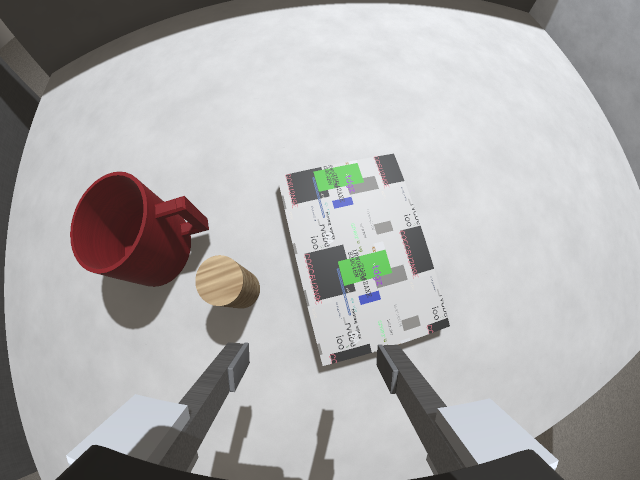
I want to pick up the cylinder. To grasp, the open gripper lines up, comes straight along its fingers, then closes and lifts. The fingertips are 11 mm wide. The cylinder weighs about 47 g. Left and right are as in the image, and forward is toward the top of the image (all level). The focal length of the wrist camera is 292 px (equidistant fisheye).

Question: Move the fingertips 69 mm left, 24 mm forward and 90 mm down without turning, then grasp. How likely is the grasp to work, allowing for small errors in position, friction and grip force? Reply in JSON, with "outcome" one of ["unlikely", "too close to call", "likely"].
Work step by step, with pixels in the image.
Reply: Open fingertips: (193, 304) and (265, 309)
Their height above the table: 45 mm
Way in: clear.
The fingers overlap it by 20 mm from their tips.
They only catch its edge, so the first finger pushes it aside.
Answer: {"outcome": "unlikely"}
